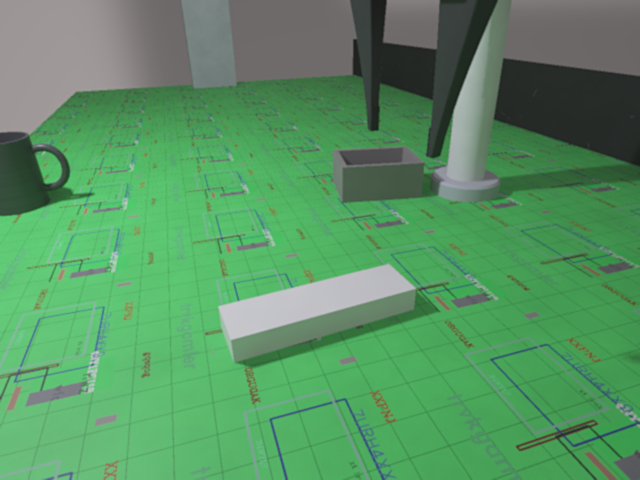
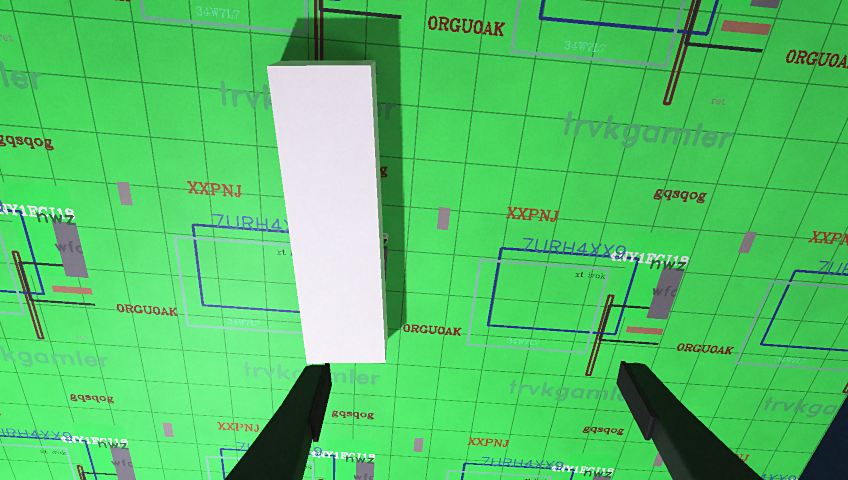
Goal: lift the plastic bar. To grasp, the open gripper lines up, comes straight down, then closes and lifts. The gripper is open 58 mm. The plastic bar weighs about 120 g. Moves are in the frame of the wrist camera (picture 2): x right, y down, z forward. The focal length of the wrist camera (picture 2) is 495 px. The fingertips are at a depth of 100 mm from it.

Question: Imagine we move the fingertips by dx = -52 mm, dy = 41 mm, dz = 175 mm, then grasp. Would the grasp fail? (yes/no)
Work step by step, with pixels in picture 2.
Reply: Open fingertips: (297, 362) and (401, 362)
Their height above the table: 12 mm
Way in: clear.
Between the pads: nothing. They close 4 mm to the side of it.
Answer: yes

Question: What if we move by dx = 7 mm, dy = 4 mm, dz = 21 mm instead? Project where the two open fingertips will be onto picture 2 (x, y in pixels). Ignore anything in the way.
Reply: (375, 367) and (612, 365)

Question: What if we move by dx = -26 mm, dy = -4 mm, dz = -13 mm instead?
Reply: (171, 371) and (500, 369)

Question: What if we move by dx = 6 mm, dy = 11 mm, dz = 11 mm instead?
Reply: (369, 409) and (626, 408)

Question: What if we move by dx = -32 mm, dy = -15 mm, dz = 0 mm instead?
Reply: (171, 297) and (458, 295)

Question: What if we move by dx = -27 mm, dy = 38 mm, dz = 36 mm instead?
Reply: (256, 477) and (468, 476)

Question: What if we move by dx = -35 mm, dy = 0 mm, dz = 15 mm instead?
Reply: (191, 356) and (441, 354)

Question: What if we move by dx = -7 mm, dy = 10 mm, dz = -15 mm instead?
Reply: (274, 457) and (612, 455)
